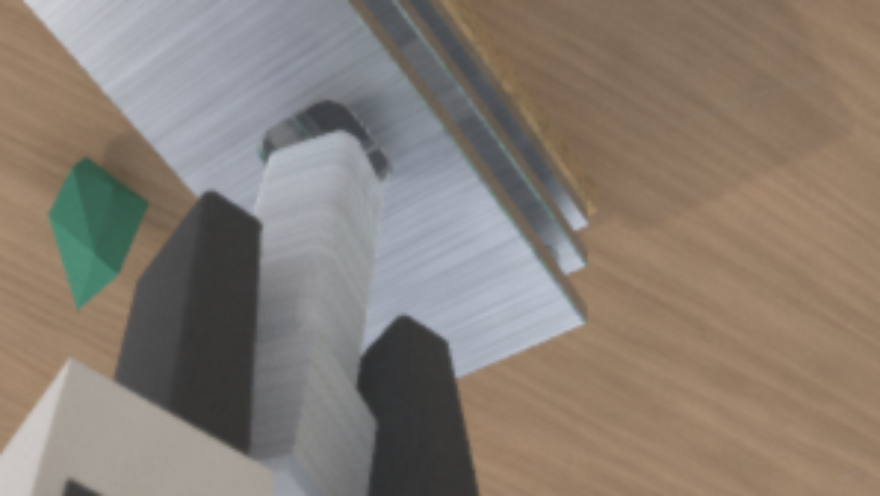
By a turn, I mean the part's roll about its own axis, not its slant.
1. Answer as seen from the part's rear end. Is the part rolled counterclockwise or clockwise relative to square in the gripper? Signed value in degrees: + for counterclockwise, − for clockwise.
-29

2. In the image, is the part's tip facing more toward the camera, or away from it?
away
